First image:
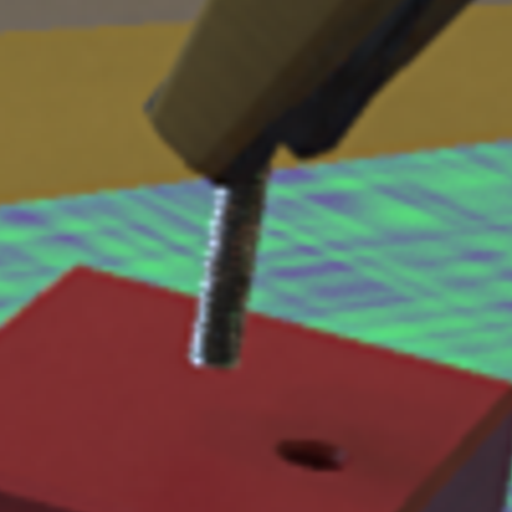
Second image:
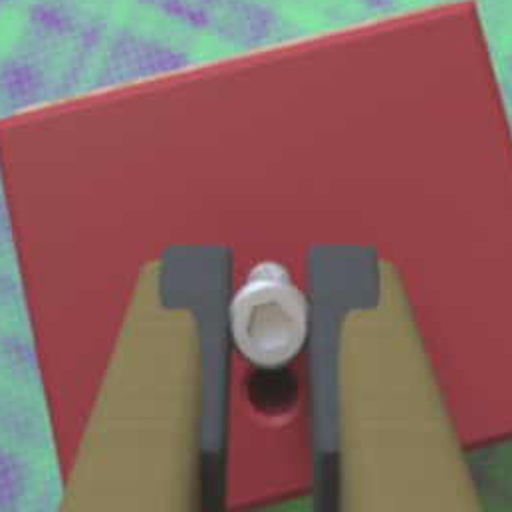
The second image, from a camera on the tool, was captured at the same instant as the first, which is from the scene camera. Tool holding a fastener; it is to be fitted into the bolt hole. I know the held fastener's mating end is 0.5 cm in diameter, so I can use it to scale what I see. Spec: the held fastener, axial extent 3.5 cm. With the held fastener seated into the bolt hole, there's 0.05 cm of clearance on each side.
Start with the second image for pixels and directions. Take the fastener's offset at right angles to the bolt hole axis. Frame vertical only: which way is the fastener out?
Toward the top

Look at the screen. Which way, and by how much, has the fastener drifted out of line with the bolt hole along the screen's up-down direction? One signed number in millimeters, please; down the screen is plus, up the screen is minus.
-12 mm

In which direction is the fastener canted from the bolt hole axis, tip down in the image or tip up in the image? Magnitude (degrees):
0°
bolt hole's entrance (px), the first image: (313, 455)
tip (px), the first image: (214, 361)
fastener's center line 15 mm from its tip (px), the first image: (238, 214)
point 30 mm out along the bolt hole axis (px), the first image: (366, 158)
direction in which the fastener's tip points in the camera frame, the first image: [-0.17, 0.87, 0.47]
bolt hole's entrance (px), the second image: (272, 390)
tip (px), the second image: (268, 284)
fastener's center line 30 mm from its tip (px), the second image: (269, 318)
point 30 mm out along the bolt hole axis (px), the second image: (274, 444)
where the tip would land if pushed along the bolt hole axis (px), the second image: (268, 279)
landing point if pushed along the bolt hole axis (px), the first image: (205, 415)
